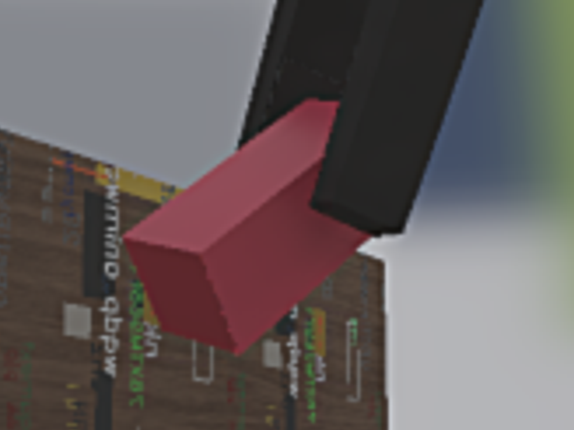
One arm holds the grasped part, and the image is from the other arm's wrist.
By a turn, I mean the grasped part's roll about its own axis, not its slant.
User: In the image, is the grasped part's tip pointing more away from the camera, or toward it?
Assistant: Toward

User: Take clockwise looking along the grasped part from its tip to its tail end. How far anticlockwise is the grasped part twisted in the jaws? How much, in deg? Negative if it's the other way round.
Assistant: -14

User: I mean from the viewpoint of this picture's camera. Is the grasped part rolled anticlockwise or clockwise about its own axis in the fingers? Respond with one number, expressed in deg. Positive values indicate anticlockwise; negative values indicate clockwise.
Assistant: -14

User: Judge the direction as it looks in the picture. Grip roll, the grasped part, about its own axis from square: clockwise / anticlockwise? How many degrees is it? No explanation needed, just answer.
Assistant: Clockwise, 14°

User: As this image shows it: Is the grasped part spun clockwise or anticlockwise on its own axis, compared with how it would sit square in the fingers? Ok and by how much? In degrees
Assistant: Clockwise, 14°
